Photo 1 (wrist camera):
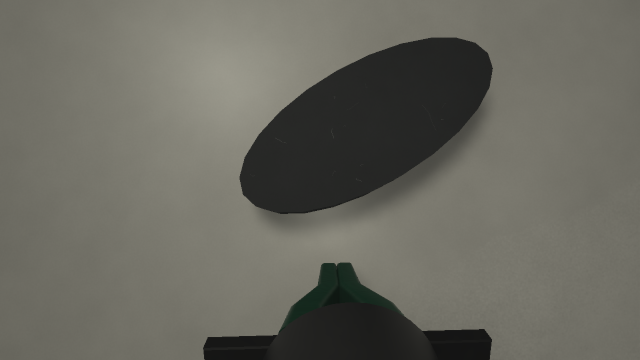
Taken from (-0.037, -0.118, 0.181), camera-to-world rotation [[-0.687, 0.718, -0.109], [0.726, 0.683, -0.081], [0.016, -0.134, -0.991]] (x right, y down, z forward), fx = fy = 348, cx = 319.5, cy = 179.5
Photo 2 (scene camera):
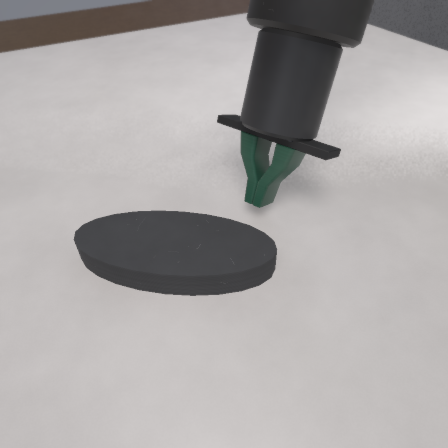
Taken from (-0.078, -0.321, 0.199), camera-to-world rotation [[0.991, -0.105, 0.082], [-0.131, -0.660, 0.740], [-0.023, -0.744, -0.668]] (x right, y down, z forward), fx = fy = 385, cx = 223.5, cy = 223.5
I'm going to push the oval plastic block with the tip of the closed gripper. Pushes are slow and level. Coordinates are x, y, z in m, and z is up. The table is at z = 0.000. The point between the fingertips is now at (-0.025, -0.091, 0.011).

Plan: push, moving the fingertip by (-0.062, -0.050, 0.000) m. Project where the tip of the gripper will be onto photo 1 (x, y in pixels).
(347, 122)

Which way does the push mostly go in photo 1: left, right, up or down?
up

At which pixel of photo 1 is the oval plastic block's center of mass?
(366, 127)

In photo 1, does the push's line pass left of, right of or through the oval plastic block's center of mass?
Left of it

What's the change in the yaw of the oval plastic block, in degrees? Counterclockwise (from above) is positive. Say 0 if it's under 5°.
-23
